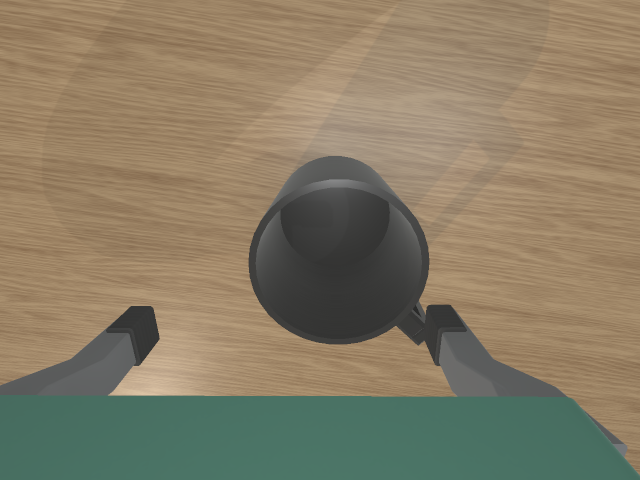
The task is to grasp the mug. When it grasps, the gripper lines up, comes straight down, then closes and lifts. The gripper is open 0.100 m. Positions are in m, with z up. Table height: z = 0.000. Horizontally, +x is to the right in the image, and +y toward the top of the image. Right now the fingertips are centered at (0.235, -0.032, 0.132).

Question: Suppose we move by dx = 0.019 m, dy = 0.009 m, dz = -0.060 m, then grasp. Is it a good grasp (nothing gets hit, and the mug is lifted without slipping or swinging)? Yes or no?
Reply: Yes

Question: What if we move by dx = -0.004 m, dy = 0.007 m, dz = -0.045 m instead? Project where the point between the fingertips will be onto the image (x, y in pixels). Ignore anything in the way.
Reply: (291, 257)
